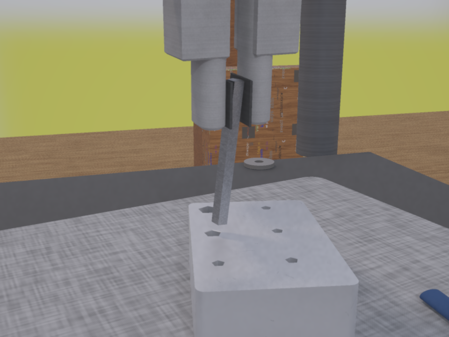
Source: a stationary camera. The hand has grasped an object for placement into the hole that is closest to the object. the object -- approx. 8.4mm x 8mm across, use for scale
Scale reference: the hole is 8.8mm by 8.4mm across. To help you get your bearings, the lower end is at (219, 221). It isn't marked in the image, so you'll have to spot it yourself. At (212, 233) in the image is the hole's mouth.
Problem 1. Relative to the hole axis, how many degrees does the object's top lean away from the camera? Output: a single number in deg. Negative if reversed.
-4
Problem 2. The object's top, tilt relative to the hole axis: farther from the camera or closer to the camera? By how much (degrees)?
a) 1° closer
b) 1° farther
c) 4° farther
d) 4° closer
d
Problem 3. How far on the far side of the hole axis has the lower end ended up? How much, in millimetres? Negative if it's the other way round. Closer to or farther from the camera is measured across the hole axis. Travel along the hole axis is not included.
-1
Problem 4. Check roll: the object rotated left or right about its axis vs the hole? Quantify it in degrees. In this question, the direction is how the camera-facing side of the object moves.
Can't tell exactly from this view: somewhere between 8° right and 38° right. A closer look or another angle would help.
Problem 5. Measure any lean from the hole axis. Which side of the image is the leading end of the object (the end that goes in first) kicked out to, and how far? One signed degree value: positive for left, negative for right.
6°
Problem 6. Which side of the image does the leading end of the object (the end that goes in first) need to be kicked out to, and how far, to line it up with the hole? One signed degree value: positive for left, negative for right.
-6°
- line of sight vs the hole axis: 67°
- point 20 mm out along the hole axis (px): (212, 198)
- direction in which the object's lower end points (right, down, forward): [-0.11, 0.94, 0.33]
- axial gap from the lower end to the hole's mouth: 7 mm
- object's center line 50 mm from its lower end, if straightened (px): (219, 129)
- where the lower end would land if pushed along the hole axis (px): (219, 234)
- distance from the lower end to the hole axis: 4 mm
